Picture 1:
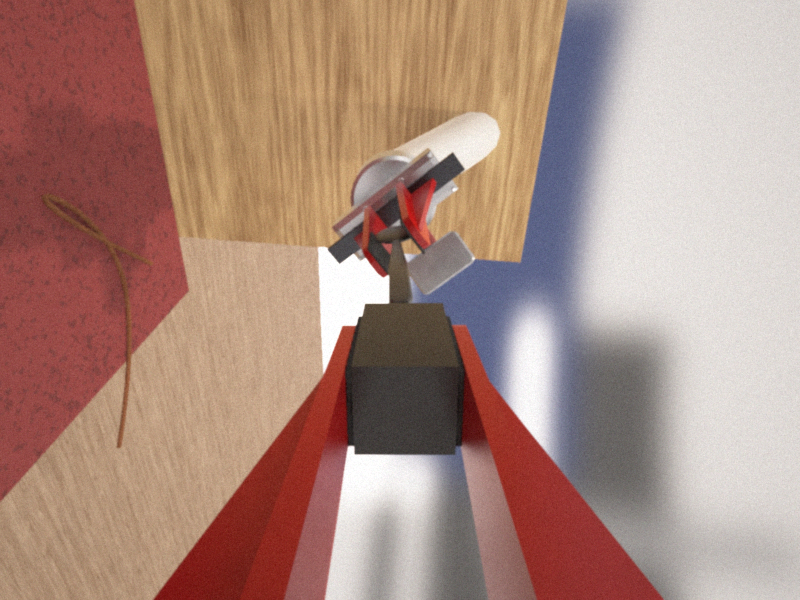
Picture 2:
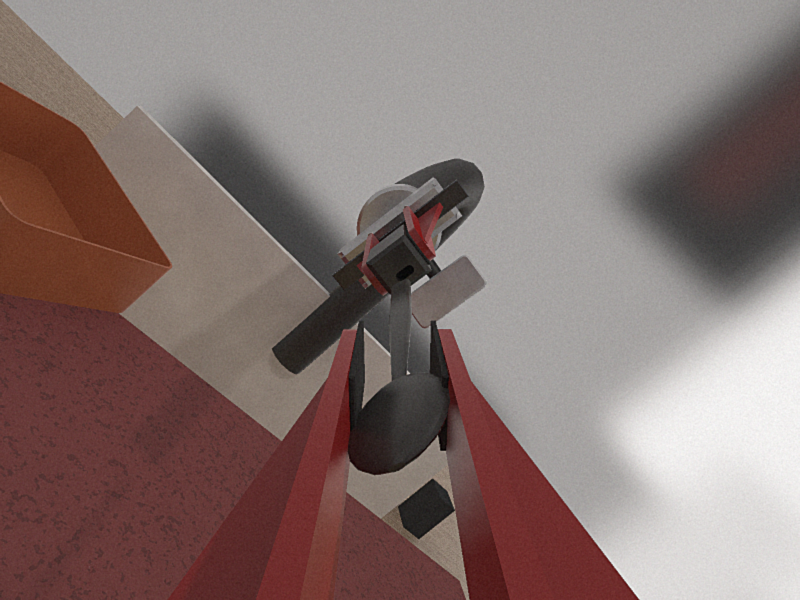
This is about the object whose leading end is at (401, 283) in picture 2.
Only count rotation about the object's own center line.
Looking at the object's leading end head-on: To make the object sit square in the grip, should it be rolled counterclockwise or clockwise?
Counterclockwise

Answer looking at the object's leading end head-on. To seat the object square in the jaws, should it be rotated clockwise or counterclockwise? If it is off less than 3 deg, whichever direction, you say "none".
Counterclockwise

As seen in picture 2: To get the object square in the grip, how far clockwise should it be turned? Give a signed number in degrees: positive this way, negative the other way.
28
